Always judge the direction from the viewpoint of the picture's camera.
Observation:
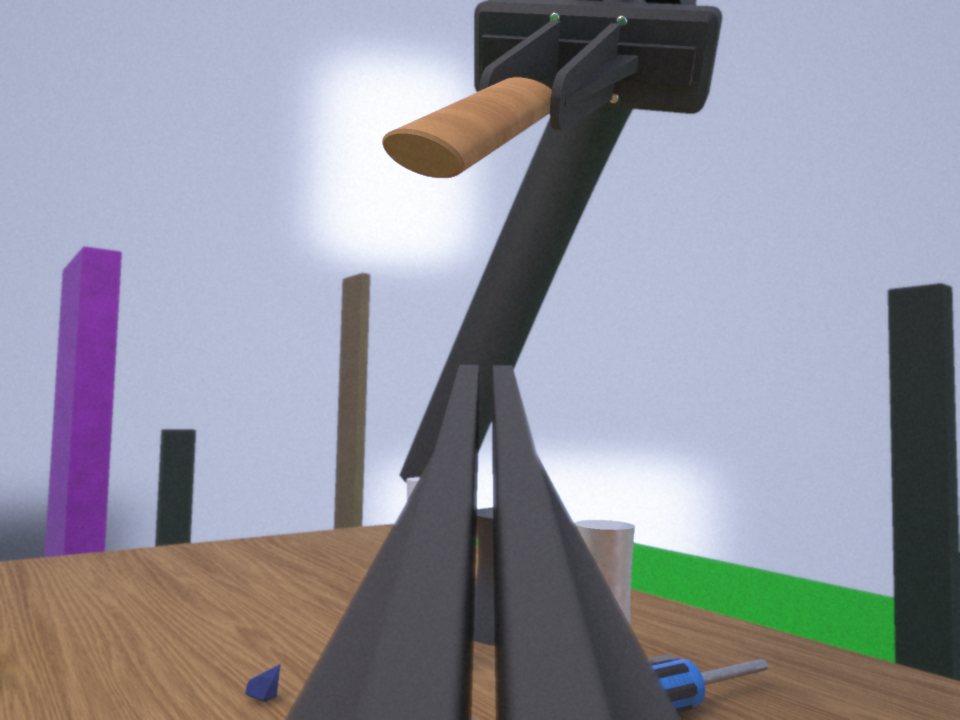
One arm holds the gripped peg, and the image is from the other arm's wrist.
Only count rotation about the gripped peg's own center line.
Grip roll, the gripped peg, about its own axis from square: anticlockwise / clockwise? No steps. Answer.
Clockwise
